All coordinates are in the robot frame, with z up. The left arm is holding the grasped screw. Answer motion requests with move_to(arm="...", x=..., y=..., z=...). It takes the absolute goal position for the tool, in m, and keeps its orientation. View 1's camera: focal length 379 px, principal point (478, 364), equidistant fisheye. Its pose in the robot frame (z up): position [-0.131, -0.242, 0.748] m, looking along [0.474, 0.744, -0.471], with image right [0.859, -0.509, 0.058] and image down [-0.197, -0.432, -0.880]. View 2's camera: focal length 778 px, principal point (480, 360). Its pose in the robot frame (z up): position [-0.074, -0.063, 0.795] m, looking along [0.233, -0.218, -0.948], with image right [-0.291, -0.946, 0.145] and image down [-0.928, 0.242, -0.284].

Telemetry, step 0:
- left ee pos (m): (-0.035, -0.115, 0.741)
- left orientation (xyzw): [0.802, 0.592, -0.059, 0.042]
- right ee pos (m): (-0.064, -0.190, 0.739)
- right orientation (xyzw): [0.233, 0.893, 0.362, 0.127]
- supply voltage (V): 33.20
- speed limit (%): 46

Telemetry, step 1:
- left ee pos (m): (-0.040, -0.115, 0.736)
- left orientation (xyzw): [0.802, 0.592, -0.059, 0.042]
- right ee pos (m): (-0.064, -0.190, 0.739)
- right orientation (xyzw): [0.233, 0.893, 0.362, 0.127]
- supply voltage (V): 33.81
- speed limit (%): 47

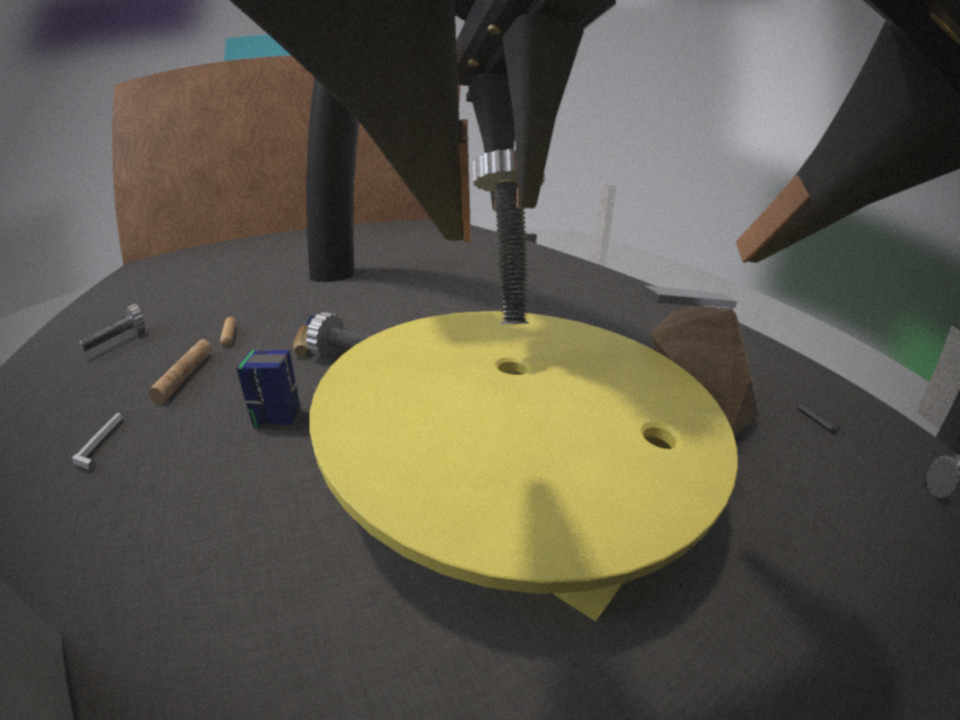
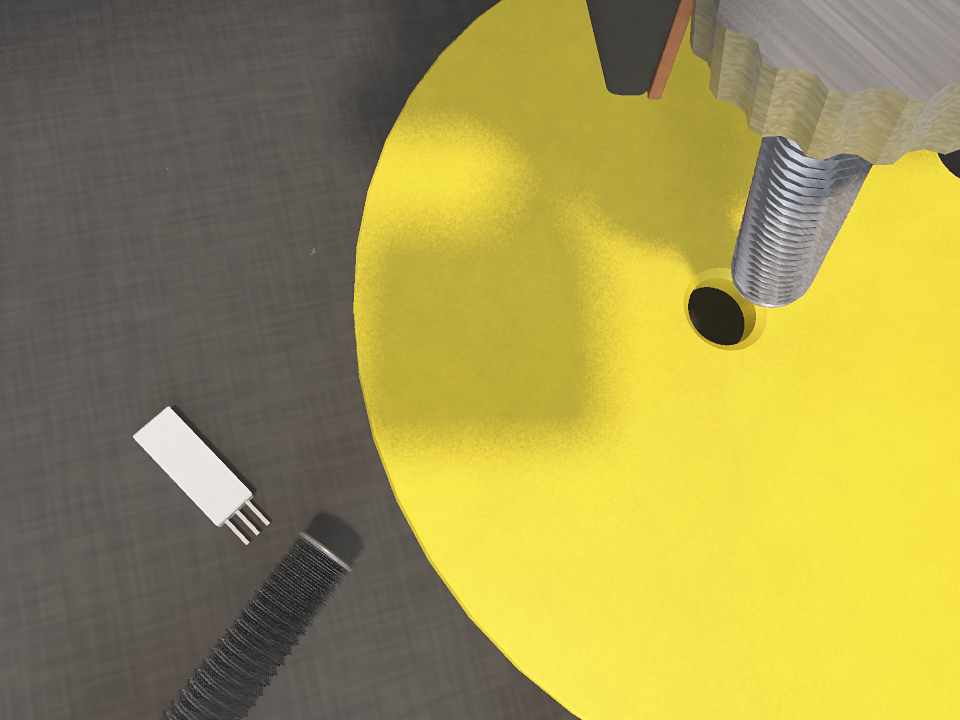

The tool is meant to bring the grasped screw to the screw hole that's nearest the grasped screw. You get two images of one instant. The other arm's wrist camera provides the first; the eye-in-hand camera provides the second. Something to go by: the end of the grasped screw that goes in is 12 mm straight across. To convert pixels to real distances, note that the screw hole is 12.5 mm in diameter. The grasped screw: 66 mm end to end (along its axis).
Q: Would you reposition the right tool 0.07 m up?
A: move_to(arm="right", x=-0.064, y=-0.190, z=0.809)
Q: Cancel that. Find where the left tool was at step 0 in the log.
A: (-0.035, -0.115, 0.741)
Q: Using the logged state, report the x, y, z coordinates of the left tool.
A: (-0.040, -0.115, 0.736)
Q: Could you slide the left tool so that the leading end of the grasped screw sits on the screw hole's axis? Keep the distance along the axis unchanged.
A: move_to(arm="left", x=-0.040, y=-0.116, z=0.736)
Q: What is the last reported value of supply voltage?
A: 33.81 V
